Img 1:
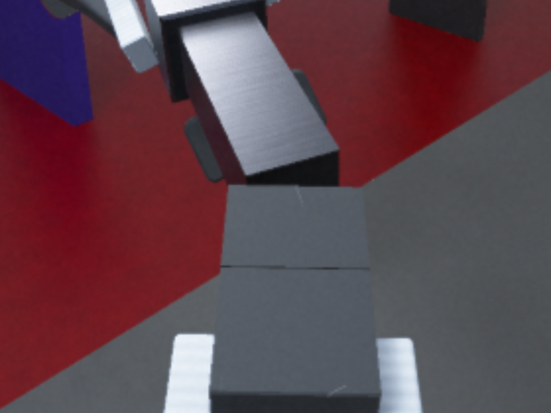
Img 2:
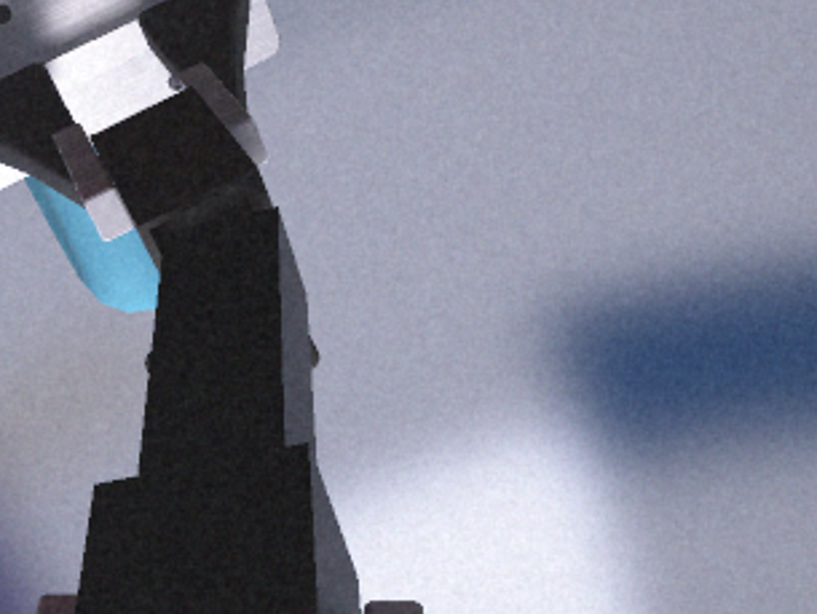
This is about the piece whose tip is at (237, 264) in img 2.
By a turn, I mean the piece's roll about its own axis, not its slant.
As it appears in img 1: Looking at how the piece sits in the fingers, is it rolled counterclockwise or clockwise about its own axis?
Clockwise

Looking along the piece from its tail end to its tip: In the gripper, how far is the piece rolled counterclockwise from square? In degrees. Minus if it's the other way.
18

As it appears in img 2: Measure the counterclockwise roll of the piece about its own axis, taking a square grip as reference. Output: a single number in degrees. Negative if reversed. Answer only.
18
